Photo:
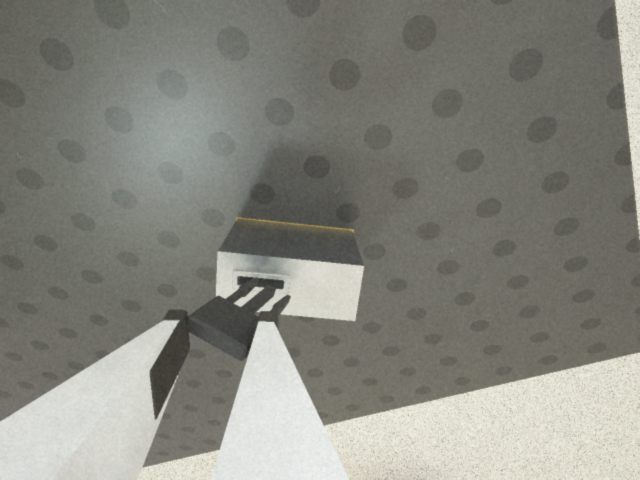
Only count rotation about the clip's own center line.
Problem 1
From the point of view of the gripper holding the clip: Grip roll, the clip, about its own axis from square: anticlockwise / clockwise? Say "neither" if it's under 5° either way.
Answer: Clockwise

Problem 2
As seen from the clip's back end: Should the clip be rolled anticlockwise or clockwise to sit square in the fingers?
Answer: Anticlockwise

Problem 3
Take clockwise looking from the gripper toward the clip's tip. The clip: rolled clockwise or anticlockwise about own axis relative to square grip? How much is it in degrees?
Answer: Clockwise, 19°
